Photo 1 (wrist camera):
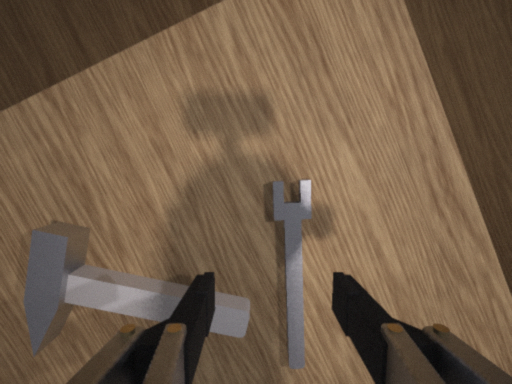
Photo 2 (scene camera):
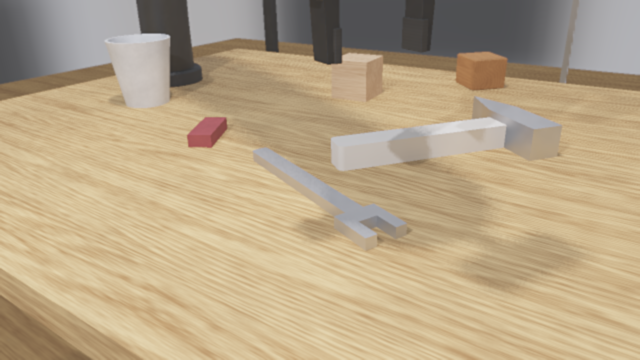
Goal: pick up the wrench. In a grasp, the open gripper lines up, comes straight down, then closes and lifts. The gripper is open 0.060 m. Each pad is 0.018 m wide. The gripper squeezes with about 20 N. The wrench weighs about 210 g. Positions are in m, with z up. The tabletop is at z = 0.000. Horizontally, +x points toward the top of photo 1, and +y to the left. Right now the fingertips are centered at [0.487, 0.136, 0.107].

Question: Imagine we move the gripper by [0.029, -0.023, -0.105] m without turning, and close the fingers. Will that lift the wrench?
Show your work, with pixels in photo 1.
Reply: Open fingertips: [258, 202] and [324, 202]
Their height above the table: 0.002 m
Way in: clear.
The fingers overlap it by 0.006 m from their tips.
Width at the pads: 0.033 m
Once gripped, the pads press on it head-on.
Weight: about 210 g
Center of mass: [293, 268], 0.062 m horizontally from the middle of where it's gripped
The pads can hold that.
Answer: Yes

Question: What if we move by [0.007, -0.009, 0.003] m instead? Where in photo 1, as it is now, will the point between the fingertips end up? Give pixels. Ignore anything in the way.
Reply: [291, 280]

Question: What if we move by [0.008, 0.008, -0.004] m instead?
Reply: [258, 272]

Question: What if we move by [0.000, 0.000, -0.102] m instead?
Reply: [265, 234]

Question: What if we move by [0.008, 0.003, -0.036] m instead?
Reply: [264, 251]

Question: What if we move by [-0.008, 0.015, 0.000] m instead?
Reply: [245, 305]

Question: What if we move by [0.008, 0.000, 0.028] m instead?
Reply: [279, 308]

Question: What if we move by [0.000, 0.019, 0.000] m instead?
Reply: [235, 291]
